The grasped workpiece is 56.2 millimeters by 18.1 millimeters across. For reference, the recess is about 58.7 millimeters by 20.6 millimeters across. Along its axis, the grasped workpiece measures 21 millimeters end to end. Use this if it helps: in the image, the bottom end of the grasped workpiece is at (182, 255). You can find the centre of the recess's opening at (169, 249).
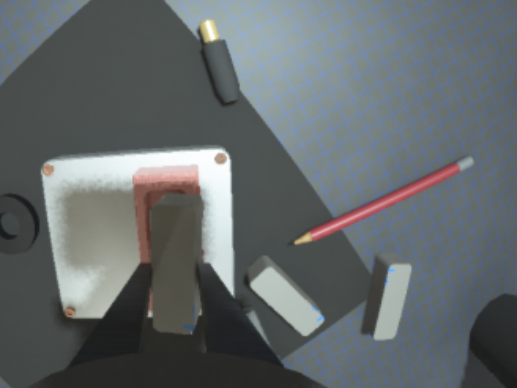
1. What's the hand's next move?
Swing the grasped workpiece's tail end 9 degrees right, pivoting on its leading end. Twist it 4 degrees counterclockwise, as seen from its tail end. Shift the grasped workpiece 0.0062 m left and 0.0028 m away from the camera. Then slide it straight in.
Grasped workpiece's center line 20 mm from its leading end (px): (173, 272)
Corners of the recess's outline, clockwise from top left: (142, 190), (187, 188), (194, 303), (153, 305)
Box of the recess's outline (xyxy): [142, 188, 194, 305]
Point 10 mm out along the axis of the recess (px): (168, 257)
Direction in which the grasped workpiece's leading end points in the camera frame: [0.19, -0.24, 0.95]
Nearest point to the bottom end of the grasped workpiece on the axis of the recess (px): (167, 259)
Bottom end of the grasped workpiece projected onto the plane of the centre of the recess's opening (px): (182, 245)
